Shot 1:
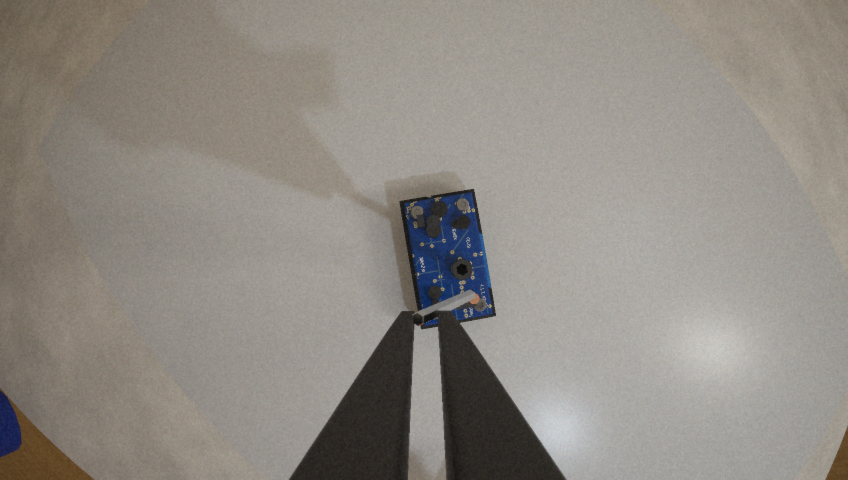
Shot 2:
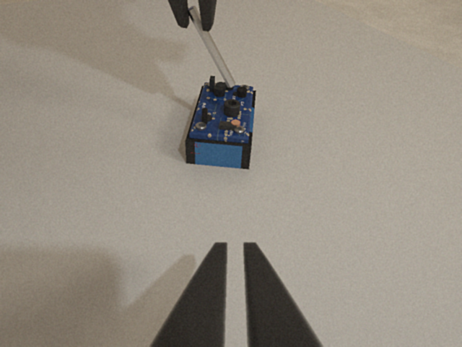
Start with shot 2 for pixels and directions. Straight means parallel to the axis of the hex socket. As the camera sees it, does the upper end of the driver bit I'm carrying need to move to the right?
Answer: Yes
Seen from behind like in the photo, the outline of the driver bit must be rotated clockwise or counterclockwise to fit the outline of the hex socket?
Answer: counterclockwise
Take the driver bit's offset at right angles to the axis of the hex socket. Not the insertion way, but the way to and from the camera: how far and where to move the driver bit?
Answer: 10.1 mm farther from the camera
